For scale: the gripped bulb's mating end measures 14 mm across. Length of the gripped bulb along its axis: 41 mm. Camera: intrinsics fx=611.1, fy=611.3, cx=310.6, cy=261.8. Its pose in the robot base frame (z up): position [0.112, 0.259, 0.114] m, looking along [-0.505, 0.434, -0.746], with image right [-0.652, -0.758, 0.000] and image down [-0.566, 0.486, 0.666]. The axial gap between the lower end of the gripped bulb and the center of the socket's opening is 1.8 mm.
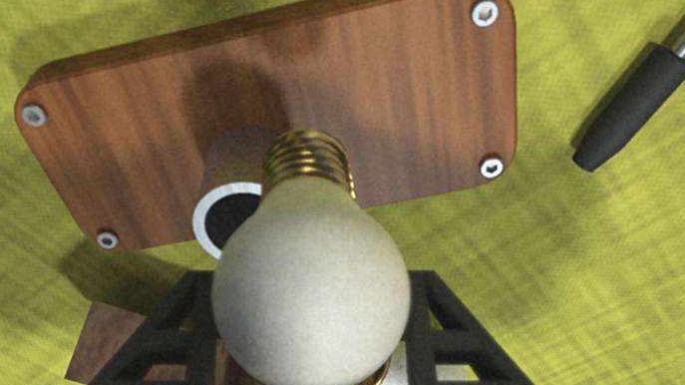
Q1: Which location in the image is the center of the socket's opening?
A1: (247,227)

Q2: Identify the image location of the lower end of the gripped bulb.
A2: (305,164)

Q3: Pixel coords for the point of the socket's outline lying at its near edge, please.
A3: (248,192)

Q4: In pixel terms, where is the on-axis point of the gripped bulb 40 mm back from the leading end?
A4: (313,363)

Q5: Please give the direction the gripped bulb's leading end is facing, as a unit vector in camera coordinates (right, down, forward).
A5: [-0.03, -0.67, 0.74]

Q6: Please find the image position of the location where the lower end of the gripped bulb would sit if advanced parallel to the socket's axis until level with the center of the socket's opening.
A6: (305,158)

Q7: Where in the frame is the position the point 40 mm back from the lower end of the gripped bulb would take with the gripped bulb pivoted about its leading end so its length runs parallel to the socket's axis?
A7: (303,362)

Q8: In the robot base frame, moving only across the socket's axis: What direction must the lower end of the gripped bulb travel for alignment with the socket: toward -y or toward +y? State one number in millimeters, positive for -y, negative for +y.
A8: -17.2

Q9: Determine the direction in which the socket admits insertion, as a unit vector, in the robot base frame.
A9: [0.00, 0.00, -1.00]

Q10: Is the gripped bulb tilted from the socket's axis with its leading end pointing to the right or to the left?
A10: Left

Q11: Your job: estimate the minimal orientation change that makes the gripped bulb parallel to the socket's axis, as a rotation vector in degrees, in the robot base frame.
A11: [-1, 1, 0]

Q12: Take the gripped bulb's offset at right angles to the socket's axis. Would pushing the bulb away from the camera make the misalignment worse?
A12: No
